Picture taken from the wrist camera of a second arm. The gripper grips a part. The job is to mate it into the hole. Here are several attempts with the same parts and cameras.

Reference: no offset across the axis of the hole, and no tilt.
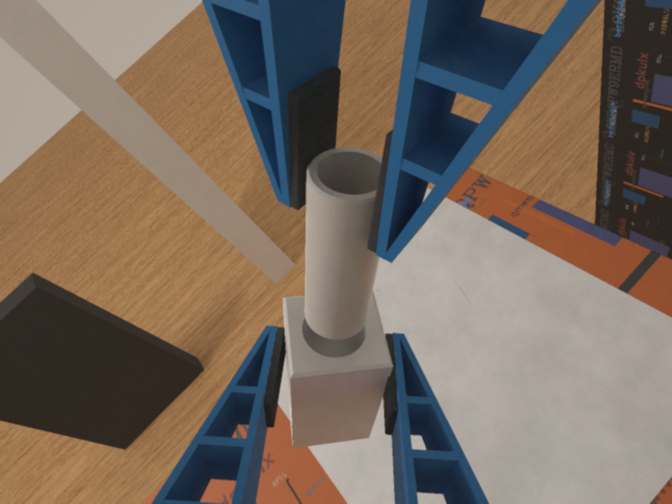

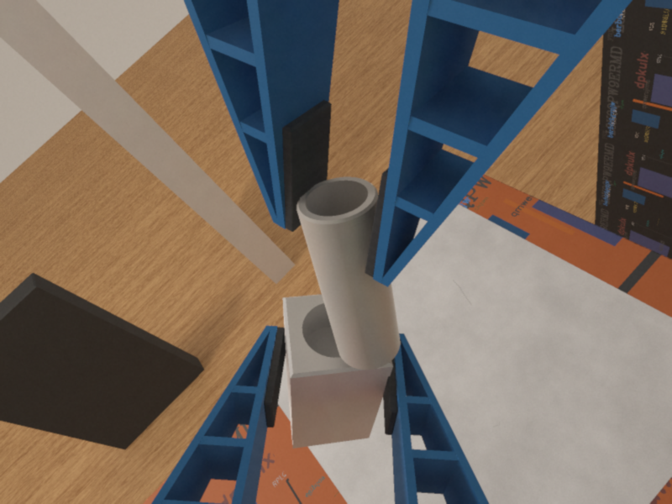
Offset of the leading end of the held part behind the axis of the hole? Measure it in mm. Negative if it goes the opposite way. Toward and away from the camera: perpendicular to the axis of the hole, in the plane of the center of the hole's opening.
-4.4

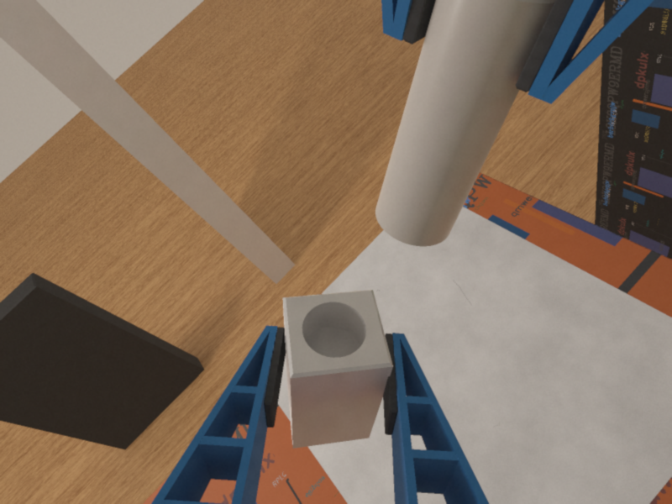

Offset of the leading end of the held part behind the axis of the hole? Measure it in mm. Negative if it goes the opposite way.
6.1

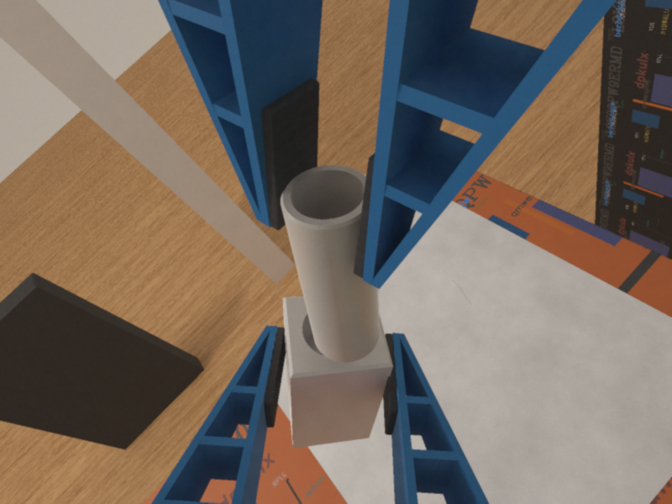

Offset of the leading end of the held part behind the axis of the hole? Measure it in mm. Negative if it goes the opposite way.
-6.7

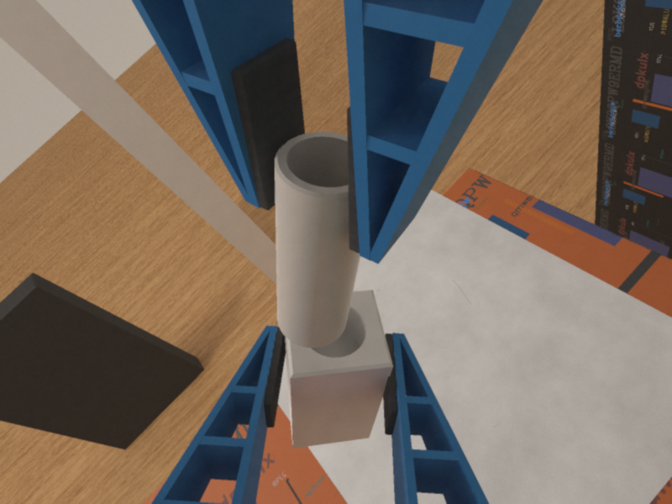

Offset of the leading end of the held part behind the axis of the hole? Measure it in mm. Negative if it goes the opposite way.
-7.8

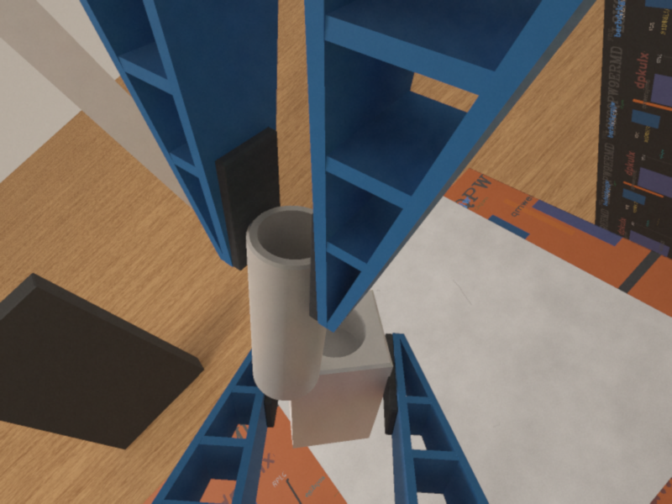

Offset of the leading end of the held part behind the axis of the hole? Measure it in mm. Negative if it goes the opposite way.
-14.8

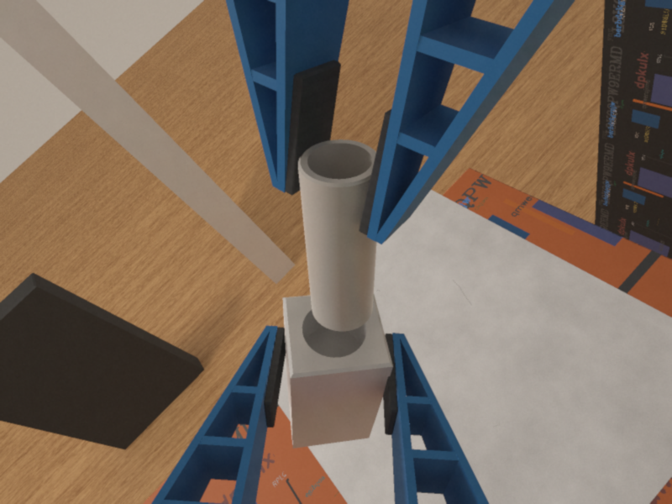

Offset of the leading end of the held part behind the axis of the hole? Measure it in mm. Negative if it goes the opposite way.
3.5

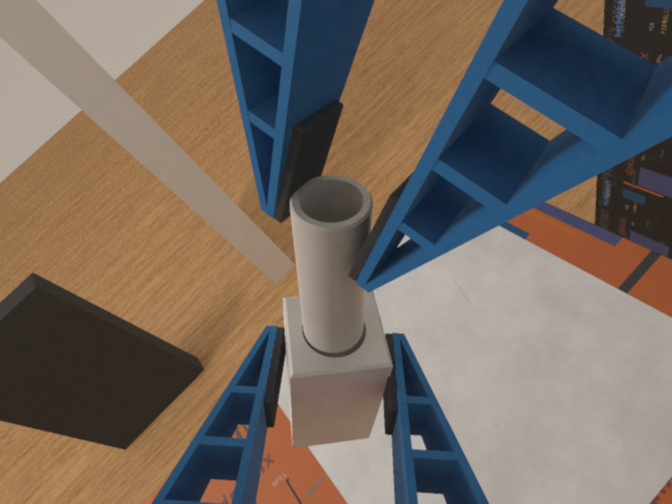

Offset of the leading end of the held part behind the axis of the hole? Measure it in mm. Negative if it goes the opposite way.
0.2
